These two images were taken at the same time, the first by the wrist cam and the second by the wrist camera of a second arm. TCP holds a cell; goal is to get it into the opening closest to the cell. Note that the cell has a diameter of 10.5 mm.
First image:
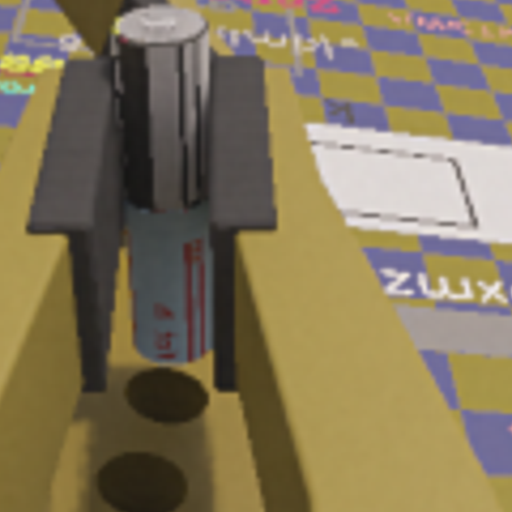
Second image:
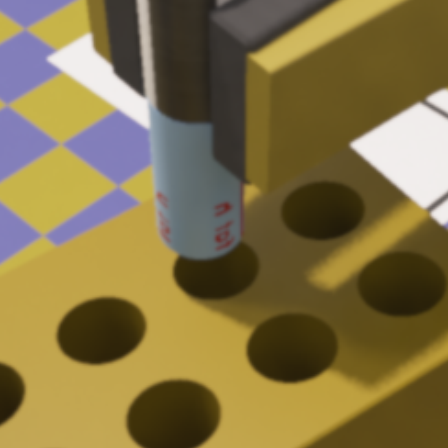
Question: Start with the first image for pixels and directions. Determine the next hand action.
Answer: Tilt the cell's top 9° right, pivoting on its bottom. Move the cell 1.2 mm toward the camera. Then push it straight in.
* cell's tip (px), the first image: (173, 341)
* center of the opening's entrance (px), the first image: (166, 394)
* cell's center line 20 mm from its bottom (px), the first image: (168, 209)
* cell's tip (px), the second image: (201, 226)
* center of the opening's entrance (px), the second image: (216, 268)
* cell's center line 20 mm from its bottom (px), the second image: (196, 108)
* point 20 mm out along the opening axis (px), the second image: (196, 146)
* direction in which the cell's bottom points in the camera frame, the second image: [-0.06, 0.53, 0.85]
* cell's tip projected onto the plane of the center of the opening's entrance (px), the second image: (209, 273)
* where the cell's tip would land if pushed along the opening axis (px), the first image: (166, 388)
